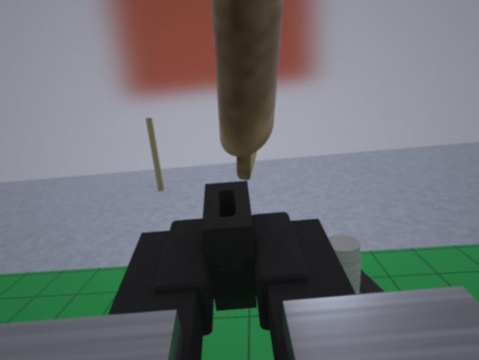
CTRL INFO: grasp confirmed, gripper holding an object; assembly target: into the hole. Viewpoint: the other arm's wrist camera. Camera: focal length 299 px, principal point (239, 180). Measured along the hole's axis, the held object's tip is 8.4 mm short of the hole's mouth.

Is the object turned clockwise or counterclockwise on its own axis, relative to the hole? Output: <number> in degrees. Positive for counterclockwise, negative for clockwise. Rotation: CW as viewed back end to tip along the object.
-15

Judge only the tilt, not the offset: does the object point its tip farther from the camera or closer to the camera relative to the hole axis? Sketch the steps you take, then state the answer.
Tip at (247, 168)
20 mm back along its center line: (248, 29)
If it were straight, that would be at (239, 24)
The difference has a component of 3.8 px closer to the camera
At about 1.4 px/mm, that's 3.8 / 1.4 = 2.7 mm
Its back end leans asin(2.7 / 20) = 8° that way, so its tip points farther from the camera
So: Farther

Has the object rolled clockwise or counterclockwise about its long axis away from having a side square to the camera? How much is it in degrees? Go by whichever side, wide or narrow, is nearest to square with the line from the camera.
Clockwise, 10 degrees

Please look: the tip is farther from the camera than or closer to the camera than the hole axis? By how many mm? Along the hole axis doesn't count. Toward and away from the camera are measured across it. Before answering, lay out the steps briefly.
Tip at (247, 168), hole at (226, 202)
Gap along the axis ≈ 8.4 mm
Pushed straight in, it lands at (249, 209)
Its miss has a component of 8.6 px closer to the camera
Scale that way ≈ 3.66 px/mm
Offset = 8.6 / 3.66 = 2.3 mm
So: Closer, 2.3 mm

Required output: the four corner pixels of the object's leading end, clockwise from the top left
(244, 157), (255, 158), (249, 180), (238, 179)

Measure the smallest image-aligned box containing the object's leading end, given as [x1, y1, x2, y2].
[238, 157, 255, 180]

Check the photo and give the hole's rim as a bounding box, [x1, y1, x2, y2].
[218, 189, 235, 217]

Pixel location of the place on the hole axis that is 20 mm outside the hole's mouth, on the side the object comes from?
(214, 91)
